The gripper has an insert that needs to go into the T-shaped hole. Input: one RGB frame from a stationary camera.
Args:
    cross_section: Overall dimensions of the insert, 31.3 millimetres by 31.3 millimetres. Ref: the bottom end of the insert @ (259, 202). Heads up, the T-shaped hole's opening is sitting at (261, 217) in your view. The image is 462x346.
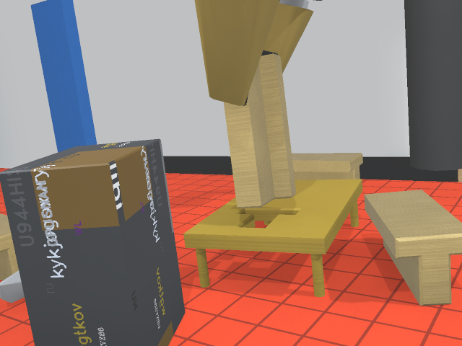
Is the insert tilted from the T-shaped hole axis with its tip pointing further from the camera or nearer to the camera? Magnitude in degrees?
5° nearer
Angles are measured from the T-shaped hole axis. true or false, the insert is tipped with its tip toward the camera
true
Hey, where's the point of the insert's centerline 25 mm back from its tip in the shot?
(253, 155)
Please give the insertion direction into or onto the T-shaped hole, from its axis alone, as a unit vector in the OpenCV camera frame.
[0.11, 0.97, 0.20]
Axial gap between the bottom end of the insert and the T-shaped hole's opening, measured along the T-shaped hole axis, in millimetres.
8.1 mm
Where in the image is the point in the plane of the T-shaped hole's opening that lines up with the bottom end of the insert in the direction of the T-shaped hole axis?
(261, 217)
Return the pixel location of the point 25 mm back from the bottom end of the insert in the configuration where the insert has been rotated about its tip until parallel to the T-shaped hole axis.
(255, 155)
